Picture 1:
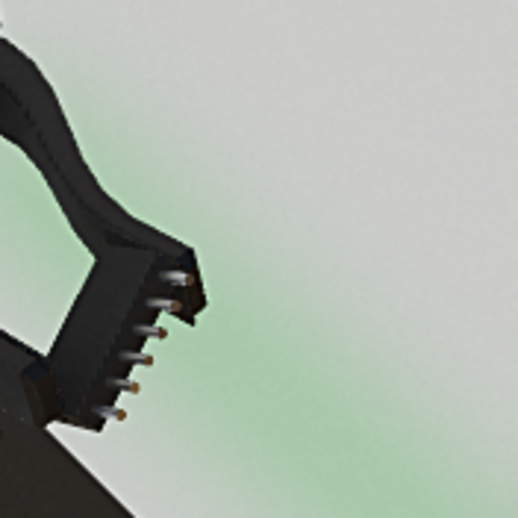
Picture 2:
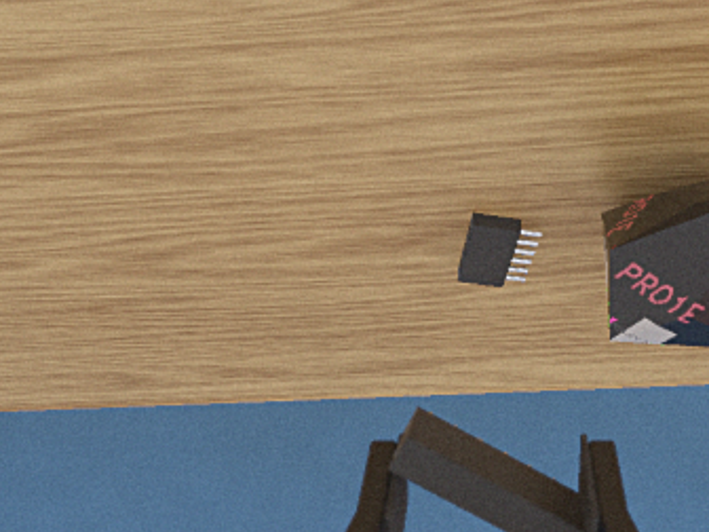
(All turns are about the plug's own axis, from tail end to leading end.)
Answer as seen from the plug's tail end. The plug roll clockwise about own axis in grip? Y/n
yes
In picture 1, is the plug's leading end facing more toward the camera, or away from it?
toward
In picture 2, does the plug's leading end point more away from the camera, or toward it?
away
